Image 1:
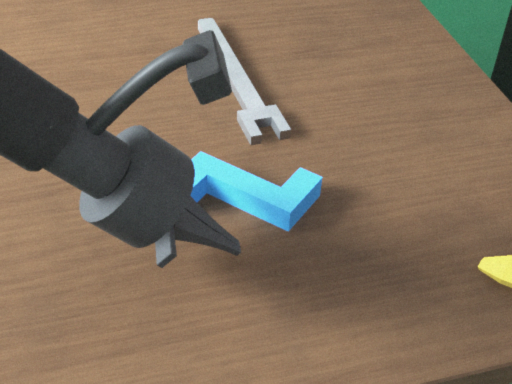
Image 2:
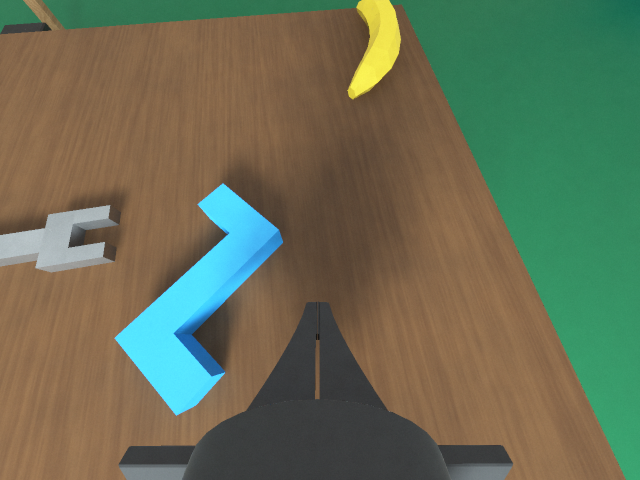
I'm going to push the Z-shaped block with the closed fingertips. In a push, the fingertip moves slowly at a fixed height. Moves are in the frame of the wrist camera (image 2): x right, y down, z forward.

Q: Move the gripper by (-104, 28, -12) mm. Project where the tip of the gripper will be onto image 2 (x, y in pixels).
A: (148, 355)

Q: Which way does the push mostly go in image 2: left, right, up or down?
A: left

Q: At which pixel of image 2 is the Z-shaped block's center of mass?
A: (210, 283)

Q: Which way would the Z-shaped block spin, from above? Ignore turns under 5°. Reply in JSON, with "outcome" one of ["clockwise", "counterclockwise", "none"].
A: {"outcome": "clockwise"}

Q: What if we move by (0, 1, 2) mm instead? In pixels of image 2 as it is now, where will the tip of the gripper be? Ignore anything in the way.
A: (317, 304)

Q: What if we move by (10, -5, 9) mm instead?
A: (332, 294)
